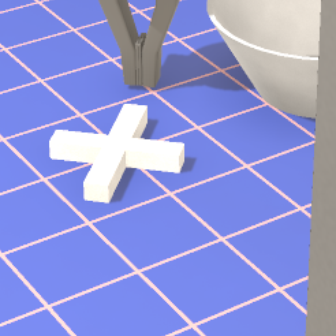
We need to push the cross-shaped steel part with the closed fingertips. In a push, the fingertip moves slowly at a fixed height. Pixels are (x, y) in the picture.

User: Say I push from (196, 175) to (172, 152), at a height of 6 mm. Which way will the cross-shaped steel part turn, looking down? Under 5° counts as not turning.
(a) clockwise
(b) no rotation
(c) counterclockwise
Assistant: c
